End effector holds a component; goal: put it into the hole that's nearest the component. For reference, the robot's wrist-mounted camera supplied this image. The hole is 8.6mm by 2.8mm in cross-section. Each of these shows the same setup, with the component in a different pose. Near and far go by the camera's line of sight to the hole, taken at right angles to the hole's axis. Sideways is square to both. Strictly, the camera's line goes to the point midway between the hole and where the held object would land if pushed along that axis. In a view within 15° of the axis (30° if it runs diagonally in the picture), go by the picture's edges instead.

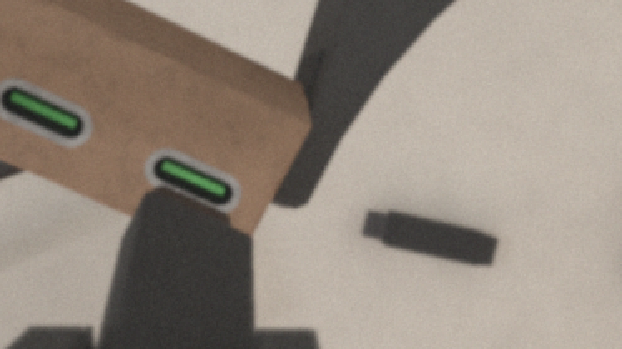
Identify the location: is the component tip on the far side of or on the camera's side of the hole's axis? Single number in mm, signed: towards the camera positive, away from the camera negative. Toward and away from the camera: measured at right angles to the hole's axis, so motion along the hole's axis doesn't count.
0
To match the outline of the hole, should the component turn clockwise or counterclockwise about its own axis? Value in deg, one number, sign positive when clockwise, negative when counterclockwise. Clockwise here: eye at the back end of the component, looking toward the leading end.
0.0
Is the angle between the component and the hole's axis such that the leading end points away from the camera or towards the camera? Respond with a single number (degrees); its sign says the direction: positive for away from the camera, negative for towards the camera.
0.0
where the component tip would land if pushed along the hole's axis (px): (193, 180)
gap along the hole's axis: 8 mm

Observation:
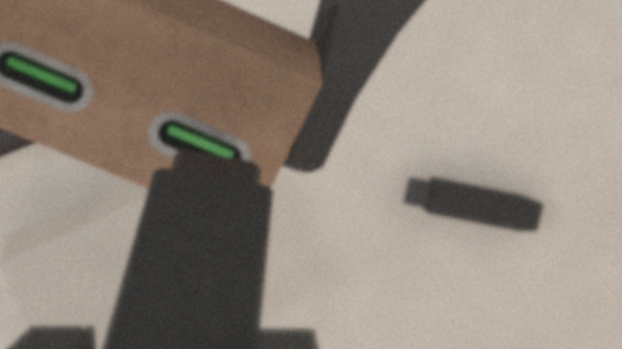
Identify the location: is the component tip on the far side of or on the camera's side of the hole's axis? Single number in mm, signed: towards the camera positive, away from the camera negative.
0
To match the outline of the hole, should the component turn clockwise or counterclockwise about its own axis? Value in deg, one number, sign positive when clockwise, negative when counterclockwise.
+14.8
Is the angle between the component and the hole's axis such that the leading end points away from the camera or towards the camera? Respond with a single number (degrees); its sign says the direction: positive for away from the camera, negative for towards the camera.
-7.5
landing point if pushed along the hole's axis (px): (219, 151)
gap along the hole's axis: 4 mm

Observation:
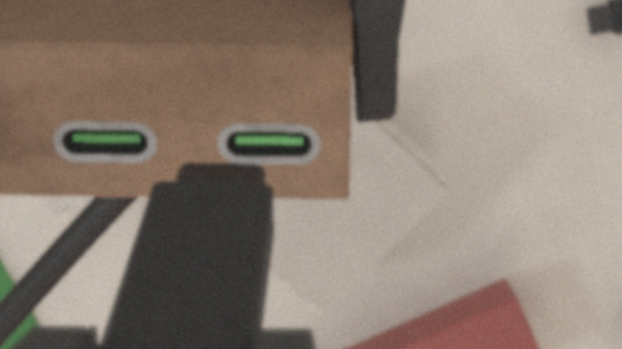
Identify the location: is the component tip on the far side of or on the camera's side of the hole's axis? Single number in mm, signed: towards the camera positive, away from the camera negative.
0
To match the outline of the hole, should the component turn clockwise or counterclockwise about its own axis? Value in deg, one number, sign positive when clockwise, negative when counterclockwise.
0.0
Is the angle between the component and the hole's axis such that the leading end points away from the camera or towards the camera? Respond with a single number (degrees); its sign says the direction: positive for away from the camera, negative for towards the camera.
+0.2
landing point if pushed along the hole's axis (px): (229, 137)
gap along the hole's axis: 8 mm

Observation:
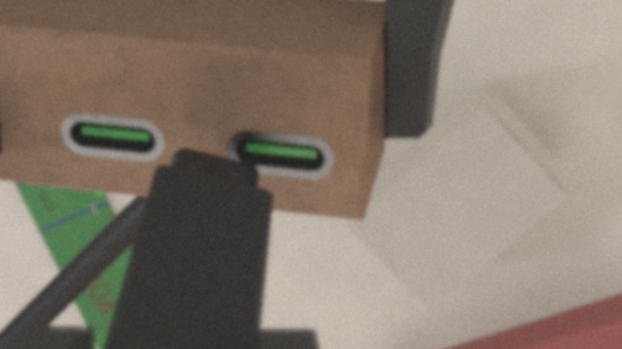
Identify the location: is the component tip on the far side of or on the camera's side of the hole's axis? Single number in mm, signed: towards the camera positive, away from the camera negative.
-3
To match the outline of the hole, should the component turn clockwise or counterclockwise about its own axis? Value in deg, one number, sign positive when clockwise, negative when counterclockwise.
-13.9
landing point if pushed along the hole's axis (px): (221, 156)
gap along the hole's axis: 2 mm

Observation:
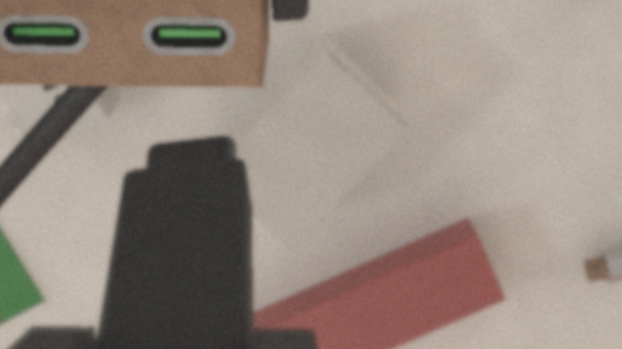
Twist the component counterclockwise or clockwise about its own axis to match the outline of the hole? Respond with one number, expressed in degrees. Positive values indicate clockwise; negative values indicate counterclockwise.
+6.6
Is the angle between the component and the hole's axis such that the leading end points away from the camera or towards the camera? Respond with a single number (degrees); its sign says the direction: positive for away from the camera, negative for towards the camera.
-2.2
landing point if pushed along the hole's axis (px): (217, 43)
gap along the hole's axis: 26 mm
